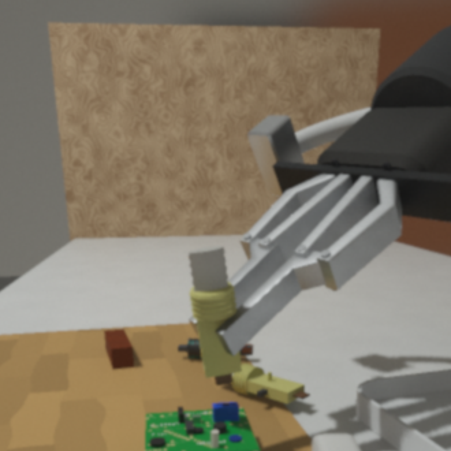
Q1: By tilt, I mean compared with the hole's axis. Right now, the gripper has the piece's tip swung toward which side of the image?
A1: Right
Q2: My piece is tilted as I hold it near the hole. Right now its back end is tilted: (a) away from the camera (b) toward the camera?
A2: b
